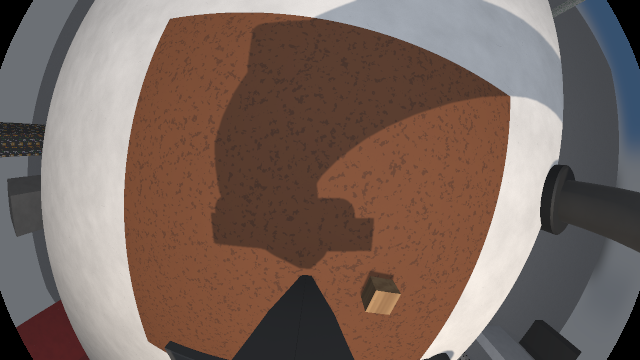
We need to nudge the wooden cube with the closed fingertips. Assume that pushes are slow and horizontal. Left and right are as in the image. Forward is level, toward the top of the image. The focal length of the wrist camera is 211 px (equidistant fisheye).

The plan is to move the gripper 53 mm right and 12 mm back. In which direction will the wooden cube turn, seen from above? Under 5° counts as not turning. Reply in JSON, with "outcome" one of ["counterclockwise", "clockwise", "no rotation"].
{"outcome": "clockwise"}
